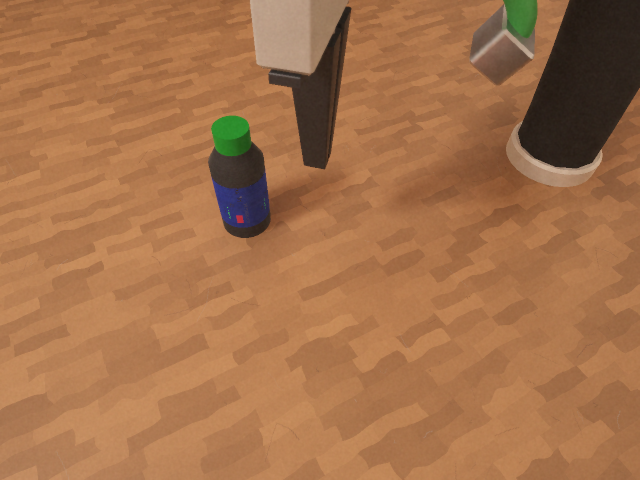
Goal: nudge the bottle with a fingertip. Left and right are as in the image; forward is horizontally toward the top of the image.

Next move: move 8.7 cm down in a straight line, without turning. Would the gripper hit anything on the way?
No
